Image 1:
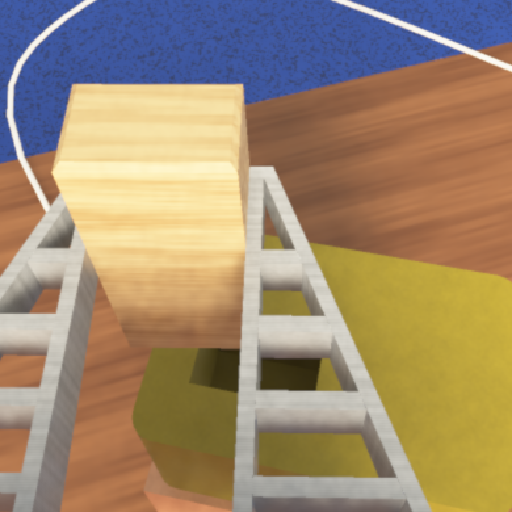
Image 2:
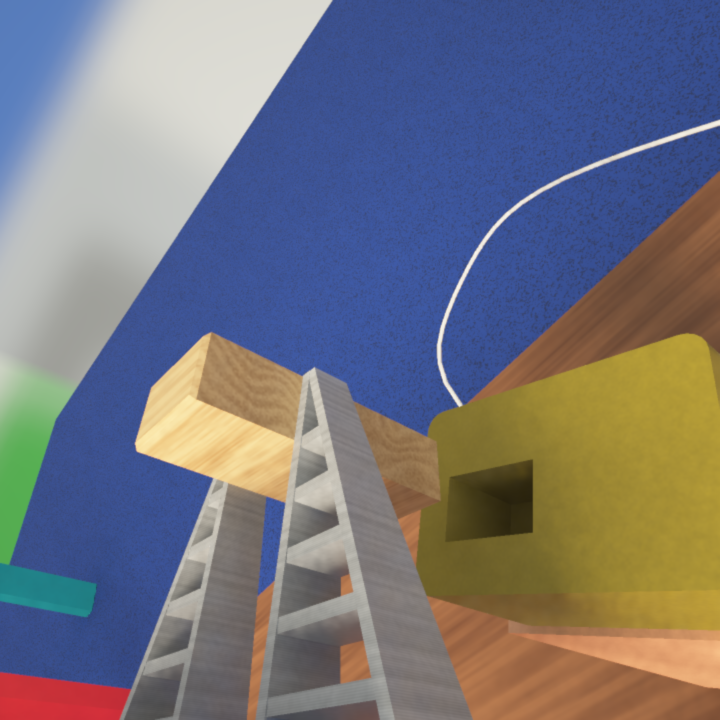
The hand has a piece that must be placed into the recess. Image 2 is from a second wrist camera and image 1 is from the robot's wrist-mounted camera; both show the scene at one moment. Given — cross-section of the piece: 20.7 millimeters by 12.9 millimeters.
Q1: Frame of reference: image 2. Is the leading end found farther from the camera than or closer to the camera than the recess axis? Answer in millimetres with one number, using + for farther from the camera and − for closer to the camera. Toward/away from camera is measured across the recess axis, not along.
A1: 10
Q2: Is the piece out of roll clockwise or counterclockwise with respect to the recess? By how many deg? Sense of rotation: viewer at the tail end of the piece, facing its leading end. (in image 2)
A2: 10.8 degrees counterclockwise
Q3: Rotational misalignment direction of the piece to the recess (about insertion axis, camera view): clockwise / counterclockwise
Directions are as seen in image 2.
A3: counterclockwise
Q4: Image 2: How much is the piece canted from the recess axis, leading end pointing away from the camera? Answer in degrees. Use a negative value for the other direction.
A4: 0.0
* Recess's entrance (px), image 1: (259,355)
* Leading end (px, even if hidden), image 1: (196,312)
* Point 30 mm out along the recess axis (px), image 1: (251,282)
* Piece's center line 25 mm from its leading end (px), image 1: (179,240)
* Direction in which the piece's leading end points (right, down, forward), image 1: [0.02, 0.61, 0.79]
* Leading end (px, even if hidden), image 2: (405,488)
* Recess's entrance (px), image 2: (487,502)
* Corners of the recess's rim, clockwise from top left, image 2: (449,477), (532,459), (533,532), (445,542)
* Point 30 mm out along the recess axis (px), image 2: (379,454)
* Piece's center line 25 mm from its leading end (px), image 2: (308,448)
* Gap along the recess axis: 14 mm
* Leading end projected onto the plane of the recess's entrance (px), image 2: (450,507)
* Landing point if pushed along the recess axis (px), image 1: (204,343)
